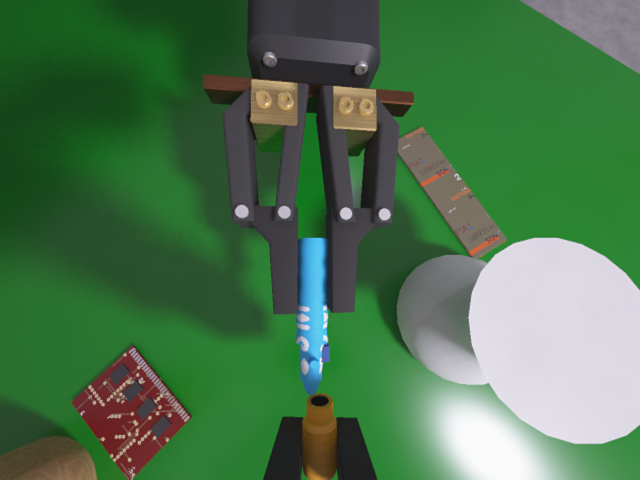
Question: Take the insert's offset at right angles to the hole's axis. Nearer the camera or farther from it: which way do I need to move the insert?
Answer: Nearer the camera.
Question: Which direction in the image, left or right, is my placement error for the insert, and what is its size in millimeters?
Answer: Left, 3.5 mm
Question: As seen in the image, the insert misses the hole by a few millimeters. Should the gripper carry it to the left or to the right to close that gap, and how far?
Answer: To the right, 3.5 mm
